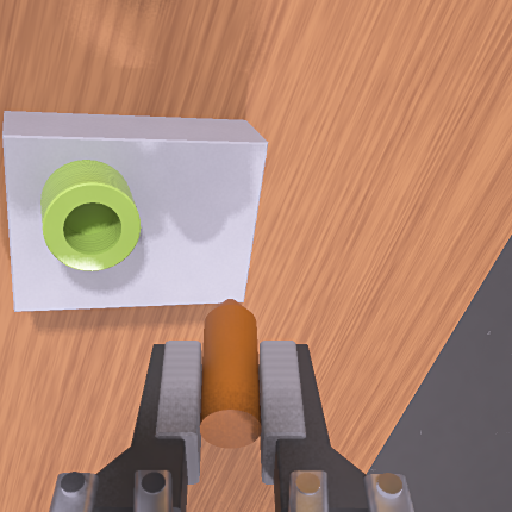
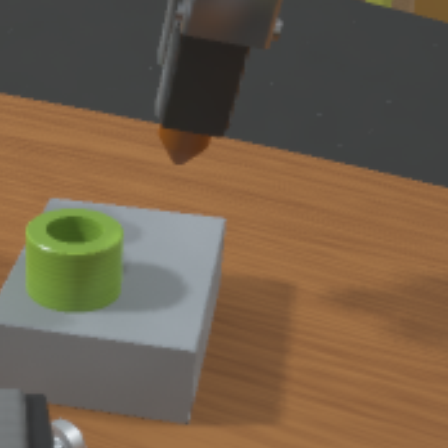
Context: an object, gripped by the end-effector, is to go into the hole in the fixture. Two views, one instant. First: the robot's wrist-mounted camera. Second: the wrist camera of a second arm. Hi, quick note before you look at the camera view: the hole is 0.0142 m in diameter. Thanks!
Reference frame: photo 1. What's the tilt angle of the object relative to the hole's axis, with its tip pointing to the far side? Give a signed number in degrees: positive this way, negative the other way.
-4

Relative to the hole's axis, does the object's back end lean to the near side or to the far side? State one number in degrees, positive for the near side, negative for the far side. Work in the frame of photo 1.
-4

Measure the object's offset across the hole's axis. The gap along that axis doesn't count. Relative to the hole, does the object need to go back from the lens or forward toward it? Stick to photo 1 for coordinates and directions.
Forward toward the lens, 32.6 mm.

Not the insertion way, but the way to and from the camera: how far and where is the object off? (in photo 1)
32.6 mm too far from the camera

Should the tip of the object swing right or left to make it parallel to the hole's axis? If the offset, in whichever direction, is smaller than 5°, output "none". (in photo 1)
left

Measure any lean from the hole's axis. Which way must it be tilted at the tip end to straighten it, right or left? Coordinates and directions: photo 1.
left

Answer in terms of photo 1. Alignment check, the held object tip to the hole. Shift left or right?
left

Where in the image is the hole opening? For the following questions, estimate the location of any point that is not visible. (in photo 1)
(92, 229)

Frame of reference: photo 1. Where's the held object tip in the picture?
(230, 303)

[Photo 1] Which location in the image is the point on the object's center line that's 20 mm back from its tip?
(230, 356)

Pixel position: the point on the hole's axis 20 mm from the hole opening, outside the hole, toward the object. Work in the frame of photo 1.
(101, 268)

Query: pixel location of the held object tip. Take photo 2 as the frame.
(178, 160)

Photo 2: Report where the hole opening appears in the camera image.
(74, 229)

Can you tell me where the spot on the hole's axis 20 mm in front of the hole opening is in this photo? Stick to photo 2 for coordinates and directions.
(75, 154)

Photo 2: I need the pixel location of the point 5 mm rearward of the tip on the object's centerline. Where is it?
(181, 146)

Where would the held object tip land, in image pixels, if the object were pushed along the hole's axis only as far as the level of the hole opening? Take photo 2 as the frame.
(177, 177)

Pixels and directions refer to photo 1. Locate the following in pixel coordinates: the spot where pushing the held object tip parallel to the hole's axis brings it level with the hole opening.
(225, 294)
